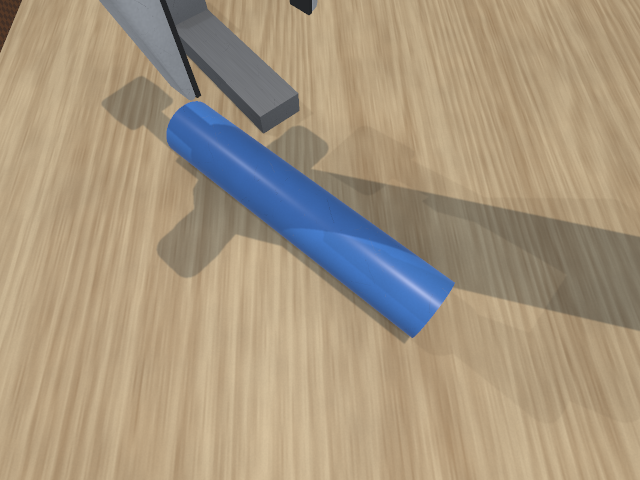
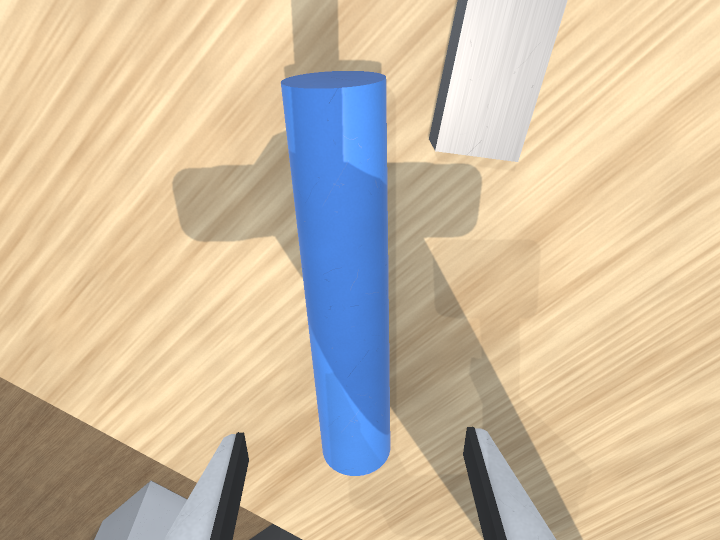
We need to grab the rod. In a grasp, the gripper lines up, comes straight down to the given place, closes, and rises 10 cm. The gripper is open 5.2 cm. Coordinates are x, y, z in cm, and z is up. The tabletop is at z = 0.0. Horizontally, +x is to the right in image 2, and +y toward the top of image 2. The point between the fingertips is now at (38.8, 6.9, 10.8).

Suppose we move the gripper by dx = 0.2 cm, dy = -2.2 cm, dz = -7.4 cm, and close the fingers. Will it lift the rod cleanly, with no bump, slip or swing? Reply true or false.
false

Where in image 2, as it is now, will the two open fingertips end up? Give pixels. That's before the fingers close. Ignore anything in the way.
(292, 331) and (425, 328)

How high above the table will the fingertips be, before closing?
3.4 cm

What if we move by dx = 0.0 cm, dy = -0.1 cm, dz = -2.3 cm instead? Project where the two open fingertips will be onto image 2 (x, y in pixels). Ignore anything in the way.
(262, 381) and (446, 377)

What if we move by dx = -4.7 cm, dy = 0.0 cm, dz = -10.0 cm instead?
(175, 251) and (301, 248)
